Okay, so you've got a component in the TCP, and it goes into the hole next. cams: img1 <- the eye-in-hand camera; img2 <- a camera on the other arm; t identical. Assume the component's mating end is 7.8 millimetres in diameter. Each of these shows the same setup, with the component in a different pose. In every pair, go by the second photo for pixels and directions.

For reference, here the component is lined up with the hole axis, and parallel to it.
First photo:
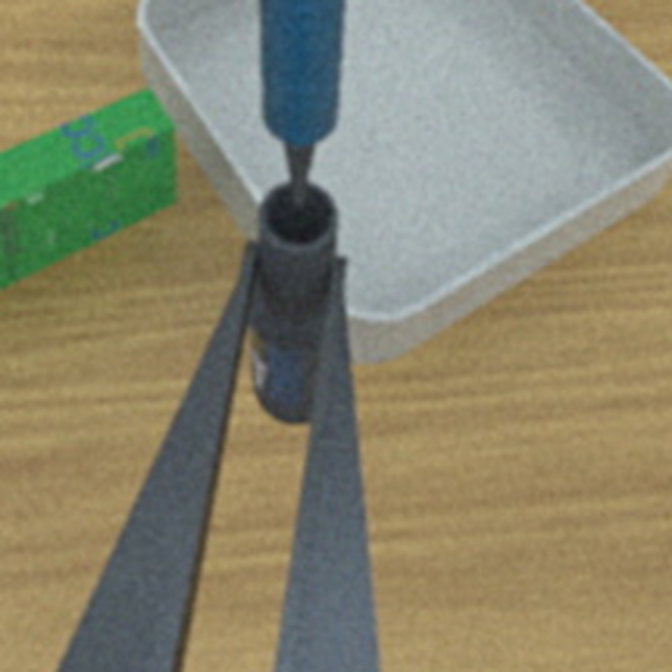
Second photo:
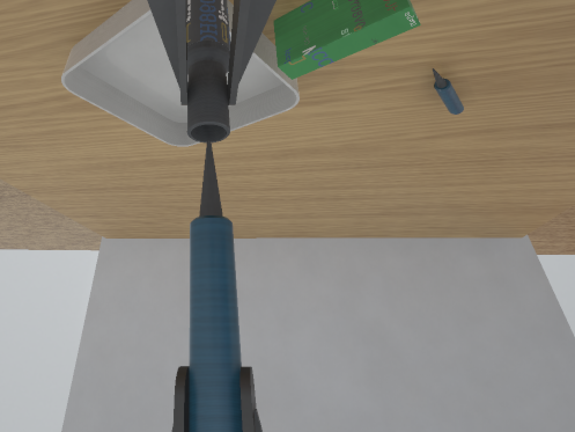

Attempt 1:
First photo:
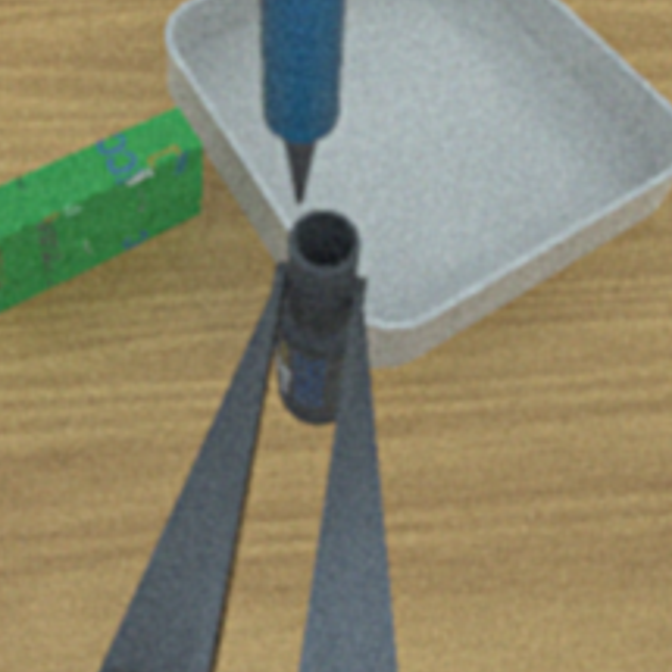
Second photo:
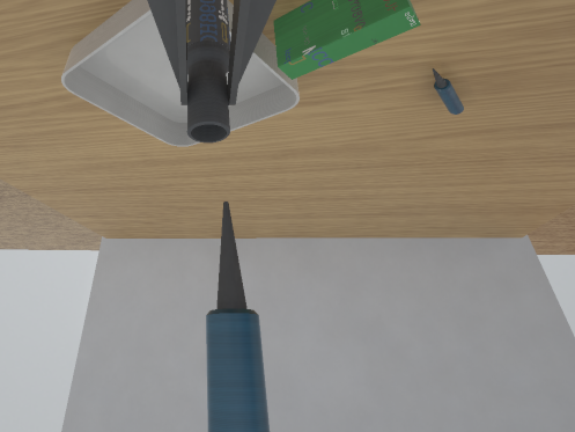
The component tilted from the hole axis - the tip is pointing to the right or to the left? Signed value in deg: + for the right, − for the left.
0.0
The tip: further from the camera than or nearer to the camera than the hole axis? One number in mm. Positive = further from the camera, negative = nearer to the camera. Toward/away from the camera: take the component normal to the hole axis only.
-8.5
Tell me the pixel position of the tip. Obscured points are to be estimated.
(226, 202)
